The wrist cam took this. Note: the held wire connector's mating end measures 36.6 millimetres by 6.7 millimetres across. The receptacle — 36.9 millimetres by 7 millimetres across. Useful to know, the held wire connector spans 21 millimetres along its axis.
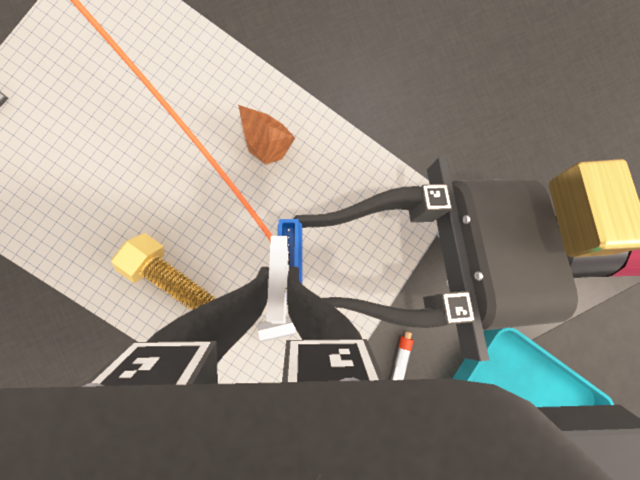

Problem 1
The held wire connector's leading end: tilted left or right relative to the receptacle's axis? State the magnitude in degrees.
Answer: left, 2°

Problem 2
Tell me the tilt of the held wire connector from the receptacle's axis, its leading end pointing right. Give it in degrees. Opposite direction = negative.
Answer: -2

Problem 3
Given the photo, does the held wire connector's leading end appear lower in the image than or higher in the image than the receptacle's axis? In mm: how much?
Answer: lower, 16.4 mm

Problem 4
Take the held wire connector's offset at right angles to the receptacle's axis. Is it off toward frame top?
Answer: No

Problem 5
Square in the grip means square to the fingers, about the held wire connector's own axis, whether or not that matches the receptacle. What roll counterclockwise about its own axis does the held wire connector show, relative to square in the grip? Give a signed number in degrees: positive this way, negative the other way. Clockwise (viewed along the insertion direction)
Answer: -1

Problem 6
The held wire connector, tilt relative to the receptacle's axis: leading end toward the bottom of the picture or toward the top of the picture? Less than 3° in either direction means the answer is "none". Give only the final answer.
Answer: down
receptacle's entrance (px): (288, 255)
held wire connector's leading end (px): (280, 286)
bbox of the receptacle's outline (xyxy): [280, 222, 295, 290]
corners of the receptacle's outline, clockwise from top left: (282, 222), (295, 222), (294, 290), (280, 290)
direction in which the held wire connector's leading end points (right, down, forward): [-0.06, 0.35, 0.94]
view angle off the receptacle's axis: 13°
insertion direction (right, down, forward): [-0.03, 0.27, 0.96]
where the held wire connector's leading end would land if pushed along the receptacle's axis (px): (280, 286)
